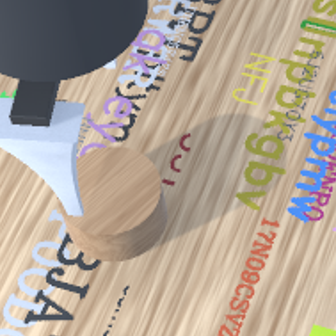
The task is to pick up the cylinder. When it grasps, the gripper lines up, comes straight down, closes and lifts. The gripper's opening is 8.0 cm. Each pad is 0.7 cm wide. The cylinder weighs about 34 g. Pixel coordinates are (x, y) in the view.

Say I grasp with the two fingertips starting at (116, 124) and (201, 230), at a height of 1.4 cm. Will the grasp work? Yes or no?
No
